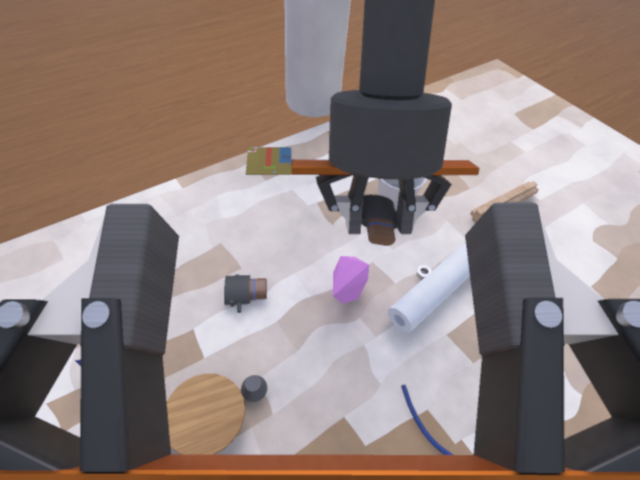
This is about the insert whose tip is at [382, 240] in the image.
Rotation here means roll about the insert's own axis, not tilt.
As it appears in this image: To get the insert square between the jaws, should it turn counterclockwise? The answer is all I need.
Yes
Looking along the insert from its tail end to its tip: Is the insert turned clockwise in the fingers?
No
